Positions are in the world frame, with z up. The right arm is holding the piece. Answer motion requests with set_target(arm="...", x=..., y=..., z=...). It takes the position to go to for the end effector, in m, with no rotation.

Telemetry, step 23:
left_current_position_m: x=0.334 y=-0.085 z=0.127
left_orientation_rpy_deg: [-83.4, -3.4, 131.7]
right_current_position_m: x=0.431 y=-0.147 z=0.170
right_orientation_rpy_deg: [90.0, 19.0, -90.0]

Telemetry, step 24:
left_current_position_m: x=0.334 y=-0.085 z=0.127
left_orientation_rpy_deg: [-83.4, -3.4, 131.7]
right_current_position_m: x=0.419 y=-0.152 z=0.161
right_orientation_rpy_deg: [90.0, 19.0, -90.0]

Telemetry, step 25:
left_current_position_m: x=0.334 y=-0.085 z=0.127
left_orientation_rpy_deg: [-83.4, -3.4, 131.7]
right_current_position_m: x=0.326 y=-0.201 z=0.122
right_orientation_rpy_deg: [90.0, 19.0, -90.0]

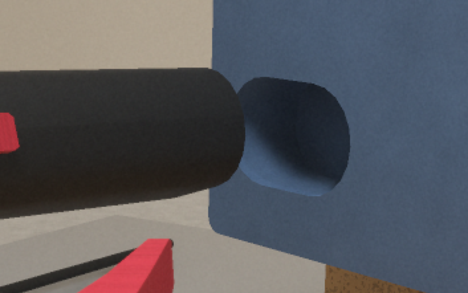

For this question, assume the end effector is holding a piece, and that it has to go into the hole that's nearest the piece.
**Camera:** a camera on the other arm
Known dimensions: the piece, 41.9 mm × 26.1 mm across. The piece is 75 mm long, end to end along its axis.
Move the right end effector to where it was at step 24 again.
set_target(arm="right", x=0.419, y=-0.152, z=0.161)

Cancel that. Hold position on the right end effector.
set_target(arm="right", x=0.326, y=-0.201, z=0.122)
